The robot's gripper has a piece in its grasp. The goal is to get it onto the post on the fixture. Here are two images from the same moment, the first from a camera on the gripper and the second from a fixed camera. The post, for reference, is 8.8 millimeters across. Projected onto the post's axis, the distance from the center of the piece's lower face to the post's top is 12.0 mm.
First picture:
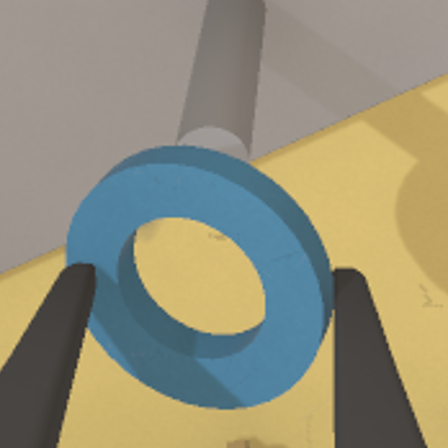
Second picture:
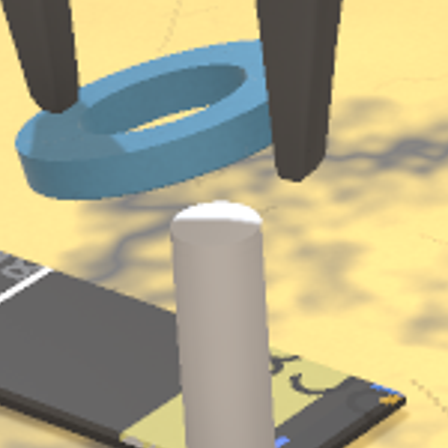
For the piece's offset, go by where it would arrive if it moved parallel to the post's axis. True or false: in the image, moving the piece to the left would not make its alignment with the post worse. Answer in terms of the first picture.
True
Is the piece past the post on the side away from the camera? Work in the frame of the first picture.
Yes
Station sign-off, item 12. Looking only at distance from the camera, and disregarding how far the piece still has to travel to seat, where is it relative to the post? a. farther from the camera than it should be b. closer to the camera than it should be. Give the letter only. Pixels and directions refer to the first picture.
a
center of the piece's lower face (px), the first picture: (205, 266)
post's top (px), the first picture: (211, 161)
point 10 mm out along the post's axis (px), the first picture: (202, 210)
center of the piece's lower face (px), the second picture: (175, 139)
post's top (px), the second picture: (215, 223)
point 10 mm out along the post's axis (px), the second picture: (209, 132)
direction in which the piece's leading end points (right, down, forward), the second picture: [0.25, 0.92, 0.29]
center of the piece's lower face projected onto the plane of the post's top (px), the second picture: (183, 249)
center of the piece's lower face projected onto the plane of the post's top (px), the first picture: (214, 203)
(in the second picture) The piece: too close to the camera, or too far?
Too close
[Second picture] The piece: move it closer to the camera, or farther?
Farther
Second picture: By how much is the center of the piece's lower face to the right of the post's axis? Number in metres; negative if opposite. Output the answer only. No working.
-0.0033
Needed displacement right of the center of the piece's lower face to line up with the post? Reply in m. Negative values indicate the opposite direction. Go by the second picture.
0.0033
